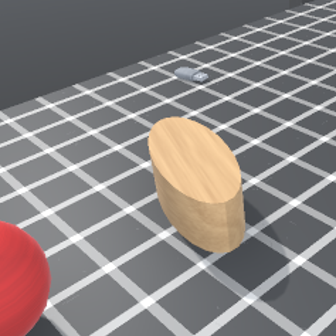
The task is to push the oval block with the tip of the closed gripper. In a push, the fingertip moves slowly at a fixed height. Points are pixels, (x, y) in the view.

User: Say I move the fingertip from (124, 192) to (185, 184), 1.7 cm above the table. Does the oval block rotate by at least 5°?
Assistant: No
